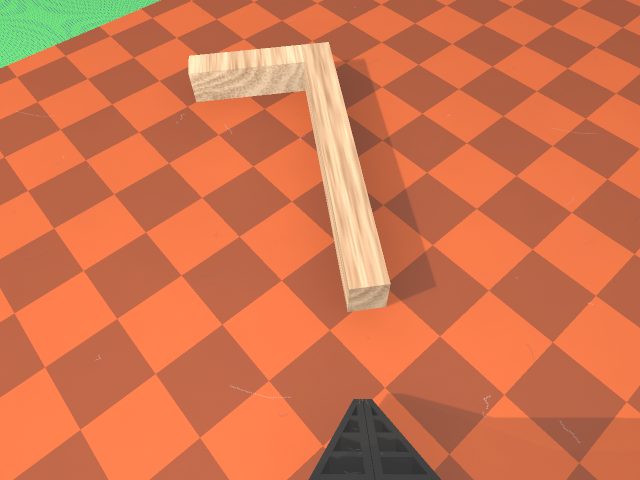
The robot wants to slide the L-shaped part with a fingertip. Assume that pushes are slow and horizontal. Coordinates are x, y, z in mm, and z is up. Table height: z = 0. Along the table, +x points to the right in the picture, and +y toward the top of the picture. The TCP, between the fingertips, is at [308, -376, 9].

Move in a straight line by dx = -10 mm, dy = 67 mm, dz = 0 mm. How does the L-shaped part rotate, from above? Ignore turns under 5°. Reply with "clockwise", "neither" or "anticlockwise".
neither

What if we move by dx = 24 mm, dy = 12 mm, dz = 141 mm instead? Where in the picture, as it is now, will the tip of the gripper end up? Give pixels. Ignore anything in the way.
[585, 32]
